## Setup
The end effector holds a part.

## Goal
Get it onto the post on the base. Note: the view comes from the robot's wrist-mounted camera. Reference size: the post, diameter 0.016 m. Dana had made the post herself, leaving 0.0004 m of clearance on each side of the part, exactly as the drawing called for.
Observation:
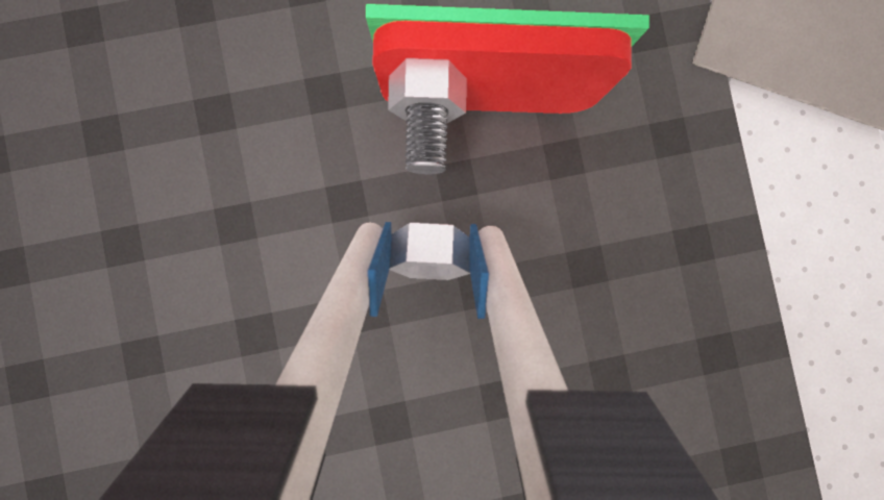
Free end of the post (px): [425, 169]
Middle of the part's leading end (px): [431, 235]
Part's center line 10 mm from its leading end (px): [429, 261]
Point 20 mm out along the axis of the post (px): [424, 222]
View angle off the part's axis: 71°
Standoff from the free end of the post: 25.1 mm
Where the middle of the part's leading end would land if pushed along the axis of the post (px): [433, 168]
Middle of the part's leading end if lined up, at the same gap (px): [423, 236]

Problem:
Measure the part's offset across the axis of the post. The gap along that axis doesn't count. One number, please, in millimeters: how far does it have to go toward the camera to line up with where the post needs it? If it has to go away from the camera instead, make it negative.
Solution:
-2.9 mm

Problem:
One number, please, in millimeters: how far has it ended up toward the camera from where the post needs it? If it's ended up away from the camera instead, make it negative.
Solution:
+2.9 mm

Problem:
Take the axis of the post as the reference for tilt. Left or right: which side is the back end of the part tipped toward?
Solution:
Left

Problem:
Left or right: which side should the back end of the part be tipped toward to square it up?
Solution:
Right

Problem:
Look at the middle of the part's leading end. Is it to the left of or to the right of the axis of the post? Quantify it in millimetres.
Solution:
Right, 2.8 mm

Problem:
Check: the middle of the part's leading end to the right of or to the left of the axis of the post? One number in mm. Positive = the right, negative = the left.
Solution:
2.8

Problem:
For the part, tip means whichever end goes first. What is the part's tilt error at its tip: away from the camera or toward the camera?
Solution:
The tip is off by 15° away from the camera.

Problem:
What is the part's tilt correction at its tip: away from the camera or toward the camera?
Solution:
The tip needs 15° toward the camera.
